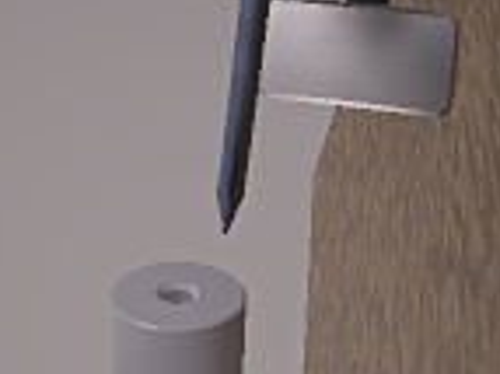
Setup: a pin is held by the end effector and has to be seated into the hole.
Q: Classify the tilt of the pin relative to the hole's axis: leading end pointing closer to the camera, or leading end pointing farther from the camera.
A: Closer
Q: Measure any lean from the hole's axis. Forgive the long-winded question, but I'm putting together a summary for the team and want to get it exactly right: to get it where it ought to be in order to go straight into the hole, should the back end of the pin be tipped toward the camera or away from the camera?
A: Toward
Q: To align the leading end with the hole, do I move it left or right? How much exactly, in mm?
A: Left, 6.3 mm
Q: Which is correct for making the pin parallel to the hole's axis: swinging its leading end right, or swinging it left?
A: Right
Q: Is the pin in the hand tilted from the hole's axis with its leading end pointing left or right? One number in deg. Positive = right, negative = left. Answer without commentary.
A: -6
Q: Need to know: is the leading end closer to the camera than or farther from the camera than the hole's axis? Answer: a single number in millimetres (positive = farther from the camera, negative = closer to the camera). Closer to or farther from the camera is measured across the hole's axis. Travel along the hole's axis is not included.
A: -1.3
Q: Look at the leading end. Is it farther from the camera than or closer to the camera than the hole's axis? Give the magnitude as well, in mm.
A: Closer, 1.3 mm
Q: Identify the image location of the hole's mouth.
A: [177, 292]
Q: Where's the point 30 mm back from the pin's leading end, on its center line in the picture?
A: [253, 10]
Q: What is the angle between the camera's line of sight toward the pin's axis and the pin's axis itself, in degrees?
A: 69°
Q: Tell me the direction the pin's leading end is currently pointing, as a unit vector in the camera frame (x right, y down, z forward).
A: [-0.11, 0.88, 0.46]
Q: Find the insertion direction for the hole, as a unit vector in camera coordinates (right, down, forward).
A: [0.00, 0.85, 0.53]
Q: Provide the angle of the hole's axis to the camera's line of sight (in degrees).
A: 60°
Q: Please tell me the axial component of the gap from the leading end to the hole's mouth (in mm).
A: 9.8 mm
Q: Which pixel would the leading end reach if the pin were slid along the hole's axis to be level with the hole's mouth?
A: [222, 297]
